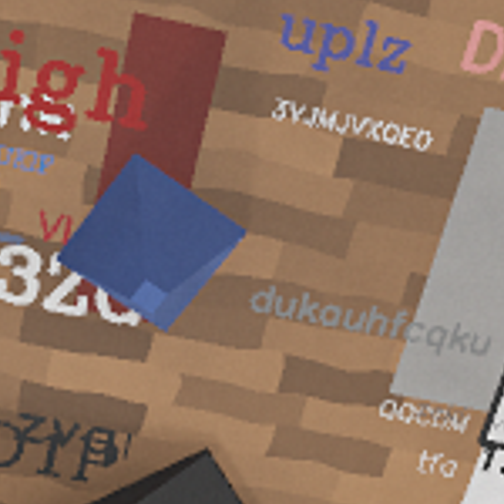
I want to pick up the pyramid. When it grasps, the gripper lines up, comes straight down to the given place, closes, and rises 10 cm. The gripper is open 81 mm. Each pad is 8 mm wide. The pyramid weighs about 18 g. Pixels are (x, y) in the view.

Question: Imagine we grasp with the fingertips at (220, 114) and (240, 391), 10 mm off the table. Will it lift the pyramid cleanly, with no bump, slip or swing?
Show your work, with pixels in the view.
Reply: Way in: clear.
The fingers overlap it by 3 mm from their tips.
They meet a corner or a slope.
That's too steep for friction to hold.
Answer: No
